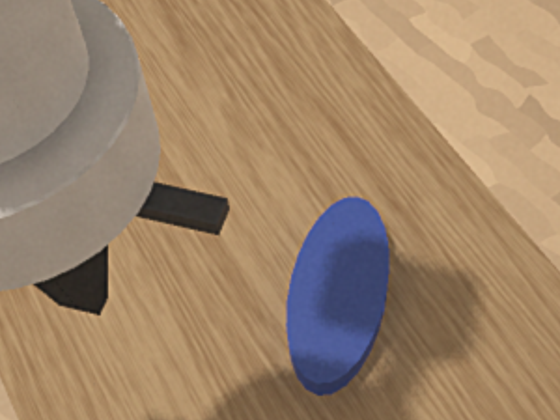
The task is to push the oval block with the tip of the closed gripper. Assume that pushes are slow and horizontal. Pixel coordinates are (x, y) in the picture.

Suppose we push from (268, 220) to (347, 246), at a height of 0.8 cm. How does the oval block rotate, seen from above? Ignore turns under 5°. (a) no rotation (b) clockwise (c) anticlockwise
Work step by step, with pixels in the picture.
In the picture, it goes mostly right.
The center of mass is at (338, 291).
The push's line passes above the center of mass.
Pushing right, above the center of mass, turns it clockwise.
Answer: b
